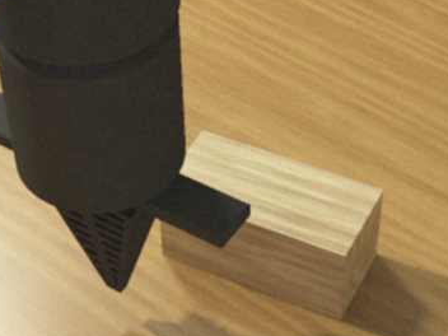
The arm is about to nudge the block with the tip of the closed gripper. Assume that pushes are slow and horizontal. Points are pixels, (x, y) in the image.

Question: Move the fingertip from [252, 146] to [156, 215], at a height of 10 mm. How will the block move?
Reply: It slides, and turns counterclockwise by about 35° (seen from above).

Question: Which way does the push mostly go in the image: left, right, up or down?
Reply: left
